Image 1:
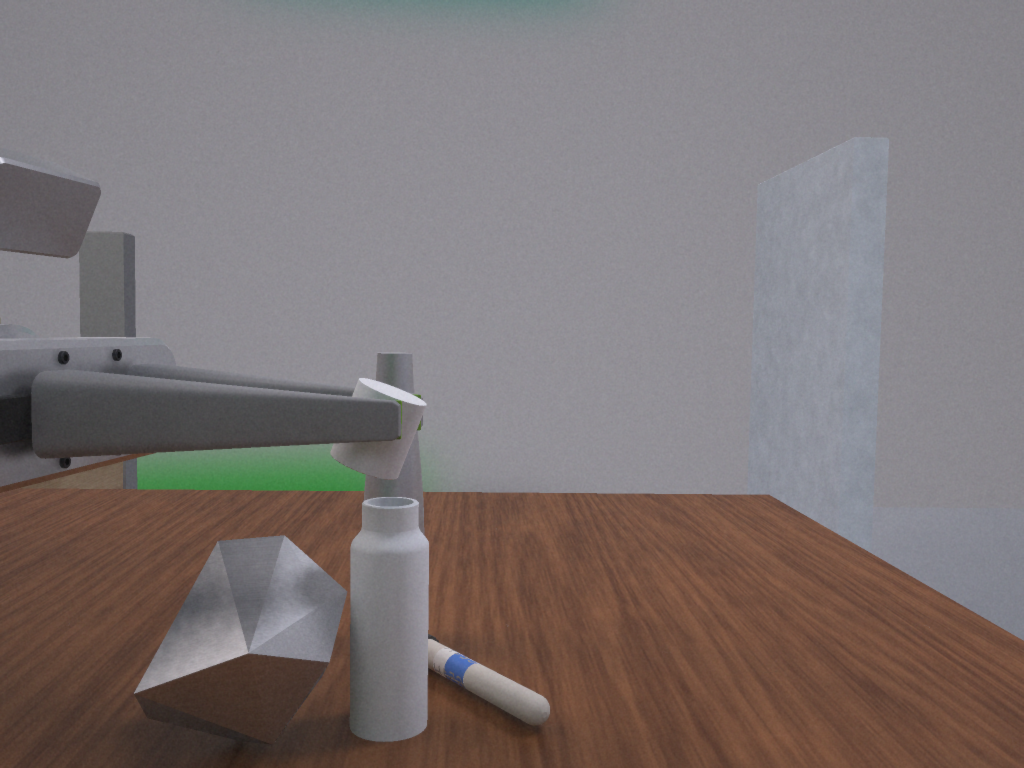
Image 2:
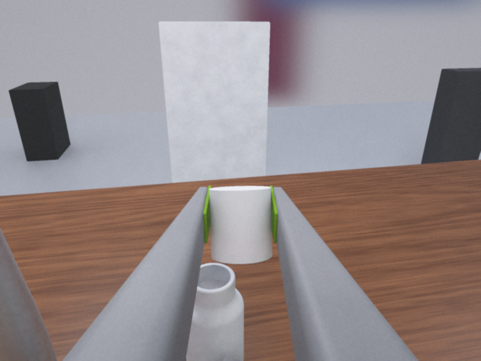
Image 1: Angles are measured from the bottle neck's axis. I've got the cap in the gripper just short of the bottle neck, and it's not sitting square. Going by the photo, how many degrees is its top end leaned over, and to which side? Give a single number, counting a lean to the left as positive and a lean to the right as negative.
-20°
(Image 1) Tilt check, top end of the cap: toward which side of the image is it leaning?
Right
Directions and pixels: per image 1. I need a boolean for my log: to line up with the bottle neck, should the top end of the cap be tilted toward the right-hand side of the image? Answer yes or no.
no
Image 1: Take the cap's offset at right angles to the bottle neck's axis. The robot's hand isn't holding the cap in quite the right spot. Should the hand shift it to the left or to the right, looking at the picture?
It should shift it to the right.
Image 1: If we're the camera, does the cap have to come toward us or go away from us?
away from us
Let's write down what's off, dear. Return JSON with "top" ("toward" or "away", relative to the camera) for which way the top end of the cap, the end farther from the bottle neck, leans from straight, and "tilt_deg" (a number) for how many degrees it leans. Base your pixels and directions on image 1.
{"top": "toward", "tilt_deg": 5}
